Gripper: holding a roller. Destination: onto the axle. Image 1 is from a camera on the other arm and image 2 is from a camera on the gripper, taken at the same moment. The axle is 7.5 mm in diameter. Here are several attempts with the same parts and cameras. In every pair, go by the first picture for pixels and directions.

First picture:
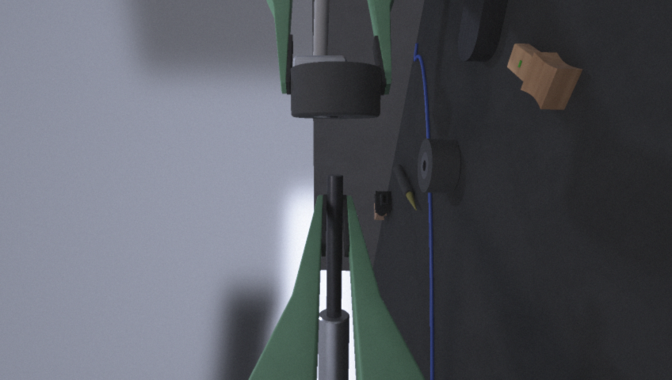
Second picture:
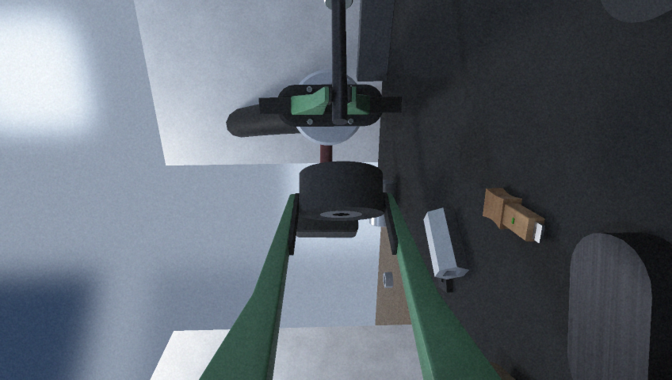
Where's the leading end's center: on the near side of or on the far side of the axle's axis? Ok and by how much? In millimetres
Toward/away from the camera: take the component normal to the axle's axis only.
0 mm
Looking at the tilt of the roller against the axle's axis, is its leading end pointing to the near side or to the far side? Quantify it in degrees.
0.0°
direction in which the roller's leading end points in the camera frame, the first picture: [0.00, 0.99, 0.16]

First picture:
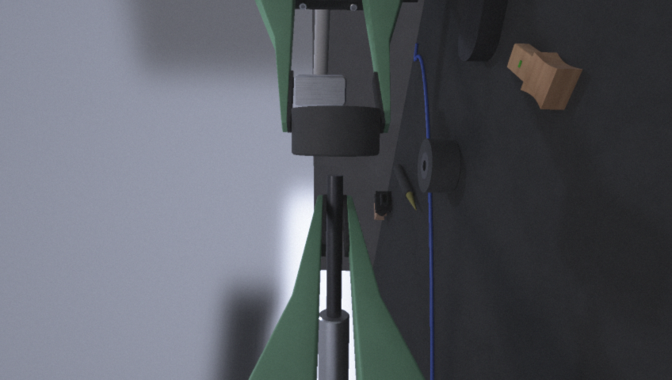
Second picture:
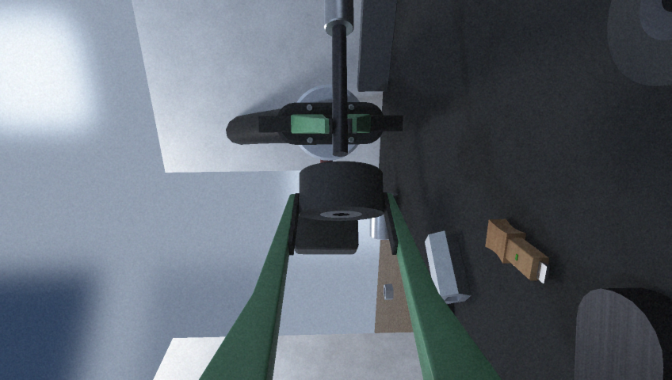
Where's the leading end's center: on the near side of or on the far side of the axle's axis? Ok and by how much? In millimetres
0 mm
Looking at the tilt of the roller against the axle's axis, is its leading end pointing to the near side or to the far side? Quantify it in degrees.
near side, 0.2°
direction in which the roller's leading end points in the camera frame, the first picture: [-0.01, 0.99, 0.16]

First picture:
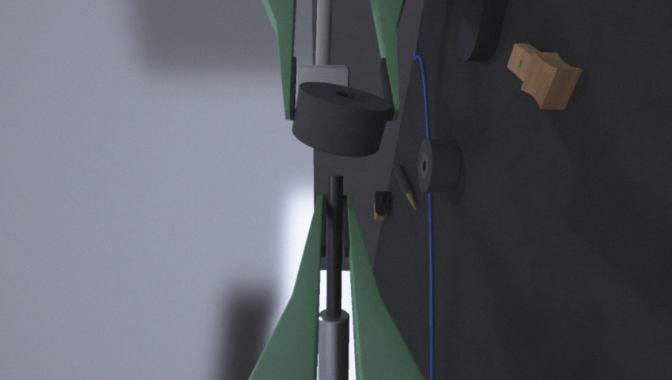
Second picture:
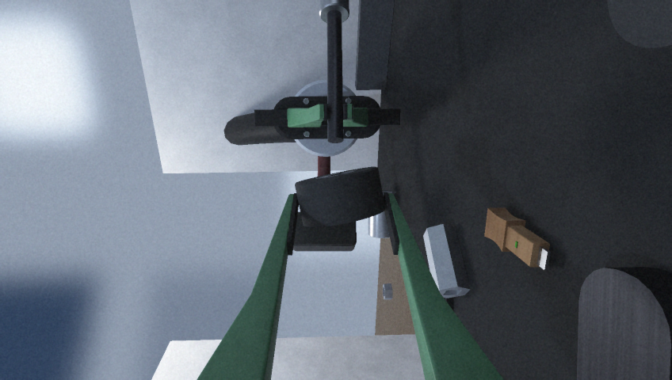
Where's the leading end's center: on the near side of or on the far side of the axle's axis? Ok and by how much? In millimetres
near side, 2 mm
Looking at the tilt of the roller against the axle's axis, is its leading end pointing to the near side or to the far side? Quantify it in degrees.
far side, 18.4°
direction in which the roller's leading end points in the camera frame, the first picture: [-0.20, 0.86, 0.46]

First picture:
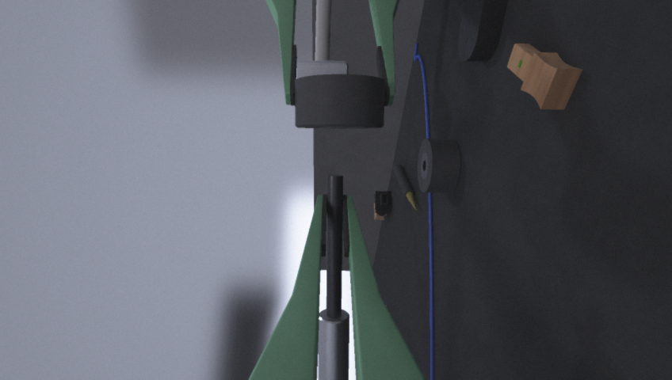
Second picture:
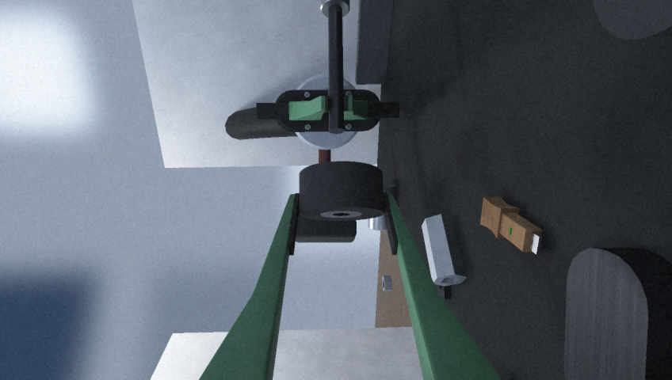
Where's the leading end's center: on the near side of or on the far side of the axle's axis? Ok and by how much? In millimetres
0 mm
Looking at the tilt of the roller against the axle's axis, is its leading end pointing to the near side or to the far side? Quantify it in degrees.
0.0°
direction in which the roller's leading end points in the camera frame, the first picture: [0.00, 0.99, 0.16]
